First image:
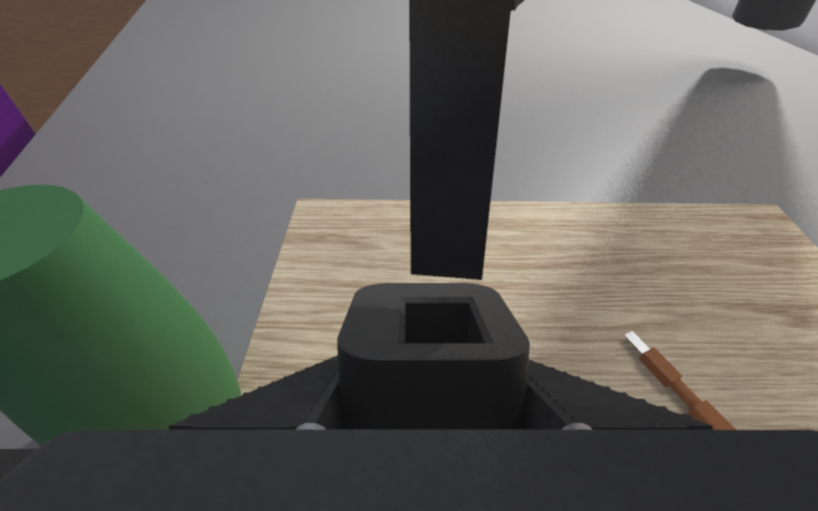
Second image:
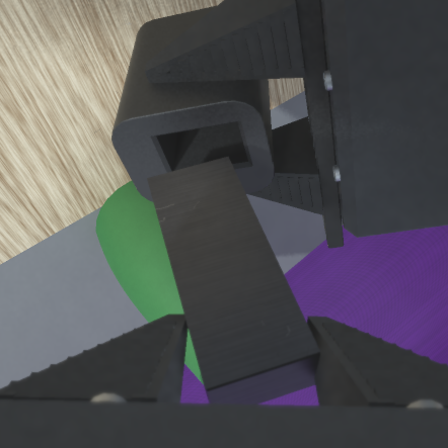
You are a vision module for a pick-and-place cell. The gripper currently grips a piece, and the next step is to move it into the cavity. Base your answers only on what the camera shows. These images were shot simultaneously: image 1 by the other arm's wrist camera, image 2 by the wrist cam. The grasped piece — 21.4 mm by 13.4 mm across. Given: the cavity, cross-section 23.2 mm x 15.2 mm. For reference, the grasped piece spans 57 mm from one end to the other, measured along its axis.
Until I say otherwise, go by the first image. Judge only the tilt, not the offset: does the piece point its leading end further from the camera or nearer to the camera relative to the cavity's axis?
Further
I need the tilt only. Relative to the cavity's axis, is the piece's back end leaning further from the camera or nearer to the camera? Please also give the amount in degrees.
Nearer, 17.9°
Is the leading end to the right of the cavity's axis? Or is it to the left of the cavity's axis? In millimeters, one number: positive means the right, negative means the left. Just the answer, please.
+1.5
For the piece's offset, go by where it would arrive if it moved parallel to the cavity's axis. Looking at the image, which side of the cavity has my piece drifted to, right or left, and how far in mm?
Right, 1.5 mm
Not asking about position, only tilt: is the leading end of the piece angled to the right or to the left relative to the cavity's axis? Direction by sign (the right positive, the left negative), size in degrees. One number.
-1.3
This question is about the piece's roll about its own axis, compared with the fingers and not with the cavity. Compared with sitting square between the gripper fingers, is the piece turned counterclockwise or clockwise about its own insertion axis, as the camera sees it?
Counterclockwise
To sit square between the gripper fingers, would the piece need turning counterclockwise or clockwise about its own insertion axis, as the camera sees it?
Clockwise
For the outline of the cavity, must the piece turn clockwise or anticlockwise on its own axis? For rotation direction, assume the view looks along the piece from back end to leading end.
Anticlockwise
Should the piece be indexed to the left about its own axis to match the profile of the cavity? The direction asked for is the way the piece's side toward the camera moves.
No
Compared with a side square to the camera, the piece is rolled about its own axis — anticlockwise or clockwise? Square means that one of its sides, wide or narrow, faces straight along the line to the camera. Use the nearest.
Clockwise
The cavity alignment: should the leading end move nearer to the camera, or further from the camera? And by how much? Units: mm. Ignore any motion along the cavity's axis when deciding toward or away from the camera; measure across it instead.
Nearer, 2.2 mm
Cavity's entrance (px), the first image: (440, 316)
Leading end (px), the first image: (449, 249)
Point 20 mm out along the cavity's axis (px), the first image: (442, 223)
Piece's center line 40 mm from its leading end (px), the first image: (461, 31)
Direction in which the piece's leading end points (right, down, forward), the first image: [0.01, 0.85, 0.52]
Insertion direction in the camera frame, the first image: [0.00, 0.97, 0.24]
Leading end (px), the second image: (191, 185)
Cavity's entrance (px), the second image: (203, 151)
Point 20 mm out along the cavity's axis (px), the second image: (199, 205)
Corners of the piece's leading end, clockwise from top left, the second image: (146, 177), (227, 155), (232, 192), (156, 212)
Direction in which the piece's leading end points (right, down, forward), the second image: [-0.28, -0.68, 0.68]
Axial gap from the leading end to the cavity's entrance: 14.1 mm
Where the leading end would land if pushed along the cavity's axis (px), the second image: (194, 148)
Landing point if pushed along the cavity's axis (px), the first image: (447, 313)
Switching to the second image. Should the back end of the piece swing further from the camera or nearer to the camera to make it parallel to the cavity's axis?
Further
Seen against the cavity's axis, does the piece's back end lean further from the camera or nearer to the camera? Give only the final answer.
Nearer
